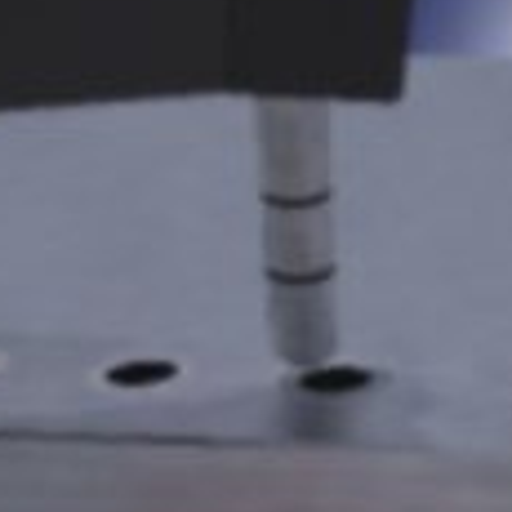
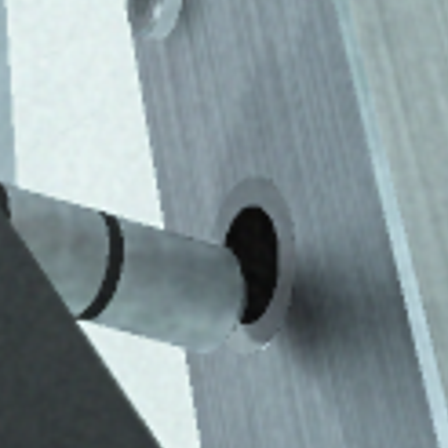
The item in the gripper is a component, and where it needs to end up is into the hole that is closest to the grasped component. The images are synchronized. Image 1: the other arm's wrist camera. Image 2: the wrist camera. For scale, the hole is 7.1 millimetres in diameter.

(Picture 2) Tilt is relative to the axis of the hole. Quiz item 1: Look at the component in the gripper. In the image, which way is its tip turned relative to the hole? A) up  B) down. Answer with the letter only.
B
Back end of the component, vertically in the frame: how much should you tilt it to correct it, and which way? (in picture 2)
7°, down
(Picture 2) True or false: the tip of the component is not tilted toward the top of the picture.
True
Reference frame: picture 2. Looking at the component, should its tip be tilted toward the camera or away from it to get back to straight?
toward
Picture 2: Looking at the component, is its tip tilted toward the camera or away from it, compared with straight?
away
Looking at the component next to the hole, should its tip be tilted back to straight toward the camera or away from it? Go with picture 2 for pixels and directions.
Its tip should be tilted back toward the camera.
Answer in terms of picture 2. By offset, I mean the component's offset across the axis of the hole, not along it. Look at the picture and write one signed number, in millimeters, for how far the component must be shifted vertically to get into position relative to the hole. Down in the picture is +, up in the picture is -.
-2 mm
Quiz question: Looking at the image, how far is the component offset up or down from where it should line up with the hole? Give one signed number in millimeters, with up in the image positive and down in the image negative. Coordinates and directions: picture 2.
-2 mm
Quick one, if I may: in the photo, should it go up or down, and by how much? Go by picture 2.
Up, 2 mm
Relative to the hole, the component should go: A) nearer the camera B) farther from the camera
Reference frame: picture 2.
B
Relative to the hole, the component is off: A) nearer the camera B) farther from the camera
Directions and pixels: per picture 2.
A
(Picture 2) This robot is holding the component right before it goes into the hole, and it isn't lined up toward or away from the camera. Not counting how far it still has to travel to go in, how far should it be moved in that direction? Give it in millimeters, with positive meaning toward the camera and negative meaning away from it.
-1 mm
